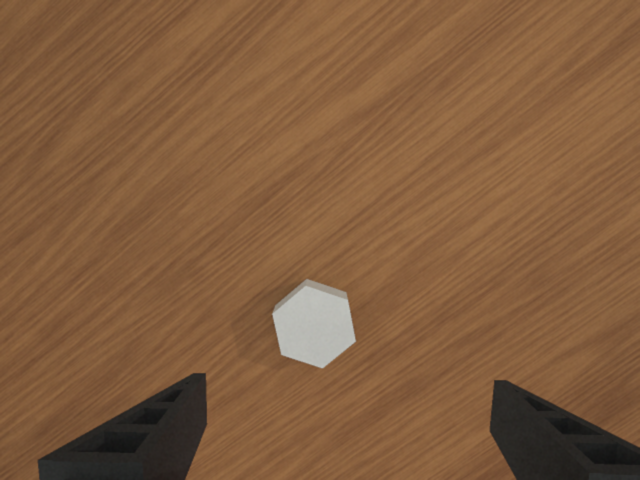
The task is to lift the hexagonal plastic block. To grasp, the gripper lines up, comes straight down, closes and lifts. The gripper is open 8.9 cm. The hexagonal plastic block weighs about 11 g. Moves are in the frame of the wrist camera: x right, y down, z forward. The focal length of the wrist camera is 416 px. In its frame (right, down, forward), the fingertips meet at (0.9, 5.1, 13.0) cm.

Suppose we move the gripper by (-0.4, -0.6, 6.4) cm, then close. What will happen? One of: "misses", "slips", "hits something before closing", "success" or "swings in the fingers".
success

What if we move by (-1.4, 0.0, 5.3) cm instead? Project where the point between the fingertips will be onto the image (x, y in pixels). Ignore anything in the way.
(308, 355)

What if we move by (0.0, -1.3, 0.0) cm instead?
(349, 360)

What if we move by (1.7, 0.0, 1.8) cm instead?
(393, 382)
